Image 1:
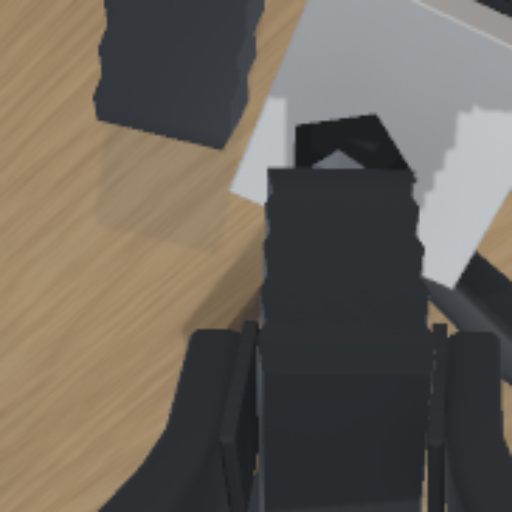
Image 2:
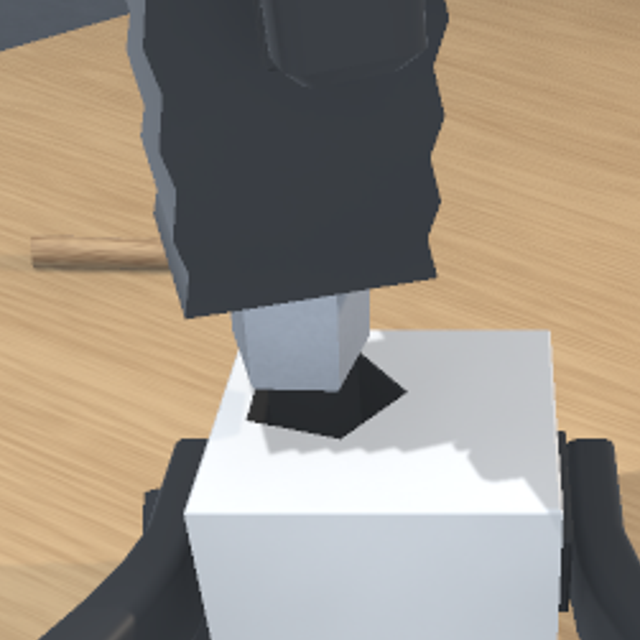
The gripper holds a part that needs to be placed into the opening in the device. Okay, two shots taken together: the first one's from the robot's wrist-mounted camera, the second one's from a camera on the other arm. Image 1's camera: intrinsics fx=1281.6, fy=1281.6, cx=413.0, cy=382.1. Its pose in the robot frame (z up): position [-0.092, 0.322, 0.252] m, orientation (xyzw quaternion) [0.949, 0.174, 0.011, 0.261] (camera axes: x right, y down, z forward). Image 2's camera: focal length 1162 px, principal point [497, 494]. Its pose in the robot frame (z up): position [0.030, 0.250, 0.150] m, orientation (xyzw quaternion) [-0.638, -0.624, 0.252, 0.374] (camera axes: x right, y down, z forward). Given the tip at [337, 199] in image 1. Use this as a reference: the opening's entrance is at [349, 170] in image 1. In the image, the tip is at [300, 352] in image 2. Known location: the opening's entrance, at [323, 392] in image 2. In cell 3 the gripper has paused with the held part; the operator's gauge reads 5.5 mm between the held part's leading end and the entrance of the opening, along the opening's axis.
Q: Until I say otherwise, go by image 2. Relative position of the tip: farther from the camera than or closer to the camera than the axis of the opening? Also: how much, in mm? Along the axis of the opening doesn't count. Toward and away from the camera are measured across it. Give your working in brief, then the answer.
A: Image 2: tip at [300, 352], opening at [323, 392]
Image 1: tip at [337, 199], opening at [349, 170]
Let g be the gap along the axis, d the offset away from image 2's camera, and s the offset to the right in image 2
s ≈ -2.1 mm
In image 2 it looks 4.9 mm out along the axis: 0.84 g + 0.54 d = 4.9
In image 1 it looks -0.4 mm across the axis (right is positive): -1.0 d - 0.05 s = -0.4
Solving: g = 5.5 mm, d = 0.5 mm
Answer: 0.5 mm farther

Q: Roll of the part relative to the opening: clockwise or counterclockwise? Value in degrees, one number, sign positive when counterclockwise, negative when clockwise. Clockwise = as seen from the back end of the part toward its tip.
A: 21

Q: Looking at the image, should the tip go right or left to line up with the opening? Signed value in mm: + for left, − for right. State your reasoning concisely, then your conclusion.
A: Tip at [300, 352], opening at [323, 392]
Gap along the axis ≈ 5.5 mm
Pushed straight in, it lands at [305, 391]
Its miss has a component of 17.7 px left
Scale that way ≈ 8.32 px/mm
Offset = 17.7 / 8.32 = 2.1 mm
Answer: -2.1

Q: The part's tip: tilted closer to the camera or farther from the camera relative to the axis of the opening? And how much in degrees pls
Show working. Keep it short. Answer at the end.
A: If it were straight, the part would be seen about 59° from end-on
It's seen about 50° from end-on
Its back end leans 59 - 50 = 9° closer to the camera, so its tip points farther from the camera
Answer: 9° farther

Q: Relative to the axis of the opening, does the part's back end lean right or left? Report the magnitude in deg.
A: 3° right

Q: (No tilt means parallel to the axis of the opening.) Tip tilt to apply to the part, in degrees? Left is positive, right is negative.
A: -3°
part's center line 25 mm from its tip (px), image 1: [339, 295]
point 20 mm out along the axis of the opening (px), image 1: [327, 241]
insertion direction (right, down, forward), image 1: [0.11, -0.62, 0.78]
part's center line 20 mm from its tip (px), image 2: [290, 207]
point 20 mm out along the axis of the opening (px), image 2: [306, 240]
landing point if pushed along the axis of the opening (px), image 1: [342, 181]

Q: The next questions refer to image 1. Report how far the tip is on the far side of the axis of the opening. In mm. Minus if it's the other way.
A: 2.1

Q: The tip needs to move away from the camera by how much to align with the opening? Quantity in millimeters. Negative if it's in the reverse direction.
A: -2.1

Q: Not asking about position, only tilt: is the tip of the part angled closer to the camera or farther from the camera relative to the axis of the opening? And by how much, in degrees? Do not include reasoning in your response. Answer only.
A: 3° farther

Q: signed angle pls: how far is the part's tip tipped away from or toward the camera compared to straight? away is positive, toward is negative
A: +3°
